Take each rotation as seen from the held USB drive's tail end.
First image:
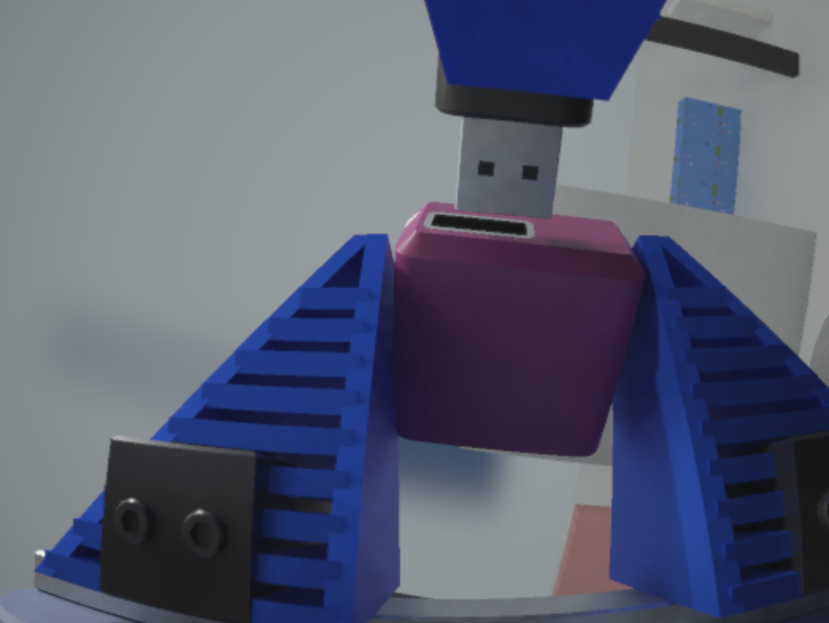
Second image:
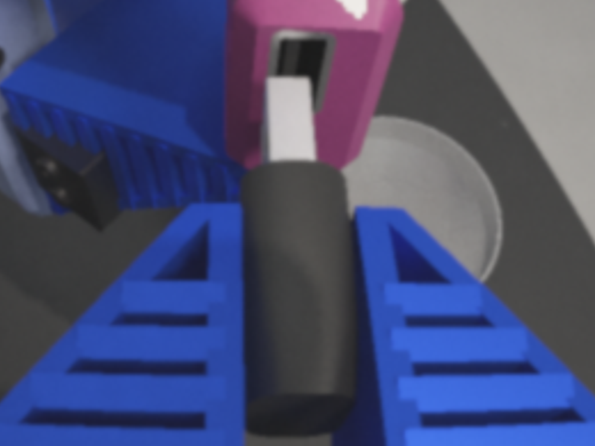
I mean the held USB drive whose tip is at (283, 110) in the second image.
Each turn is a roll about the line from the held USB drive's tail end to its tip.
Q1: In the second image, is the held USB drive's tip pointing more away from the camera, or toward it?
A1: away
